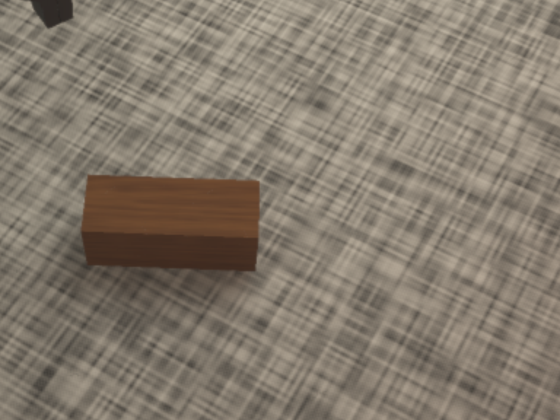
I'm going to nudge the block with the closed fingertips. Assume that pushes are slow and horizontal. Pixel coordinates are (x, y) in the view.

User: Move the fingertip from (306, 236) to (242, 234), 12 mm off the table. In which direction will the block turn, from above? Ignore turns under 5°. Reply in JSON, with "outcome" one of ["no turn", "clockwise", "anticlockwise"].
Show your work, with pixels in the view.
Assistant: In the view, it goes mostly left.
The center of mass is at (172, 223). Projected to the push's height, it's at (172, 231).
The push's line passes through the center of mass.
Pushing left, through the center of mass, slides it with almost no turn.
Answer: {"outcome": "no turn"}
